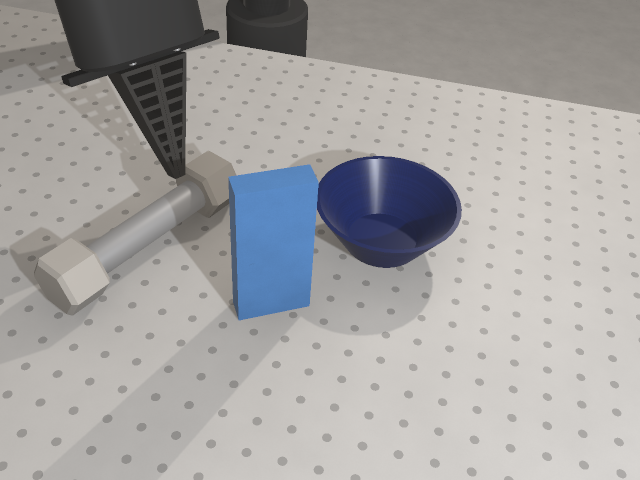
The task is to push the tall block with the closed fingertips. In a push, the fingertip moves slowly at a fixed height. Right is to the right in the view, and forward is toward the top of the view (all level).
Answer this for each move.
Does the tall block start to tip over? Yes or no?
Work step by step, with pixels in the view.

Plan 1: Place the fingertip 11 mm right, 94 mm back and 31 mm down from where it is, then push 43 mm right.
Center of mass: [272, 246]
Path: [177, 295] to [239, 297]
The push is 6 mm up, and the edge of the base is 26 mm past the center of mass.
Tipping takes table friction over about 4.3, and most tables have less.
Answer: No
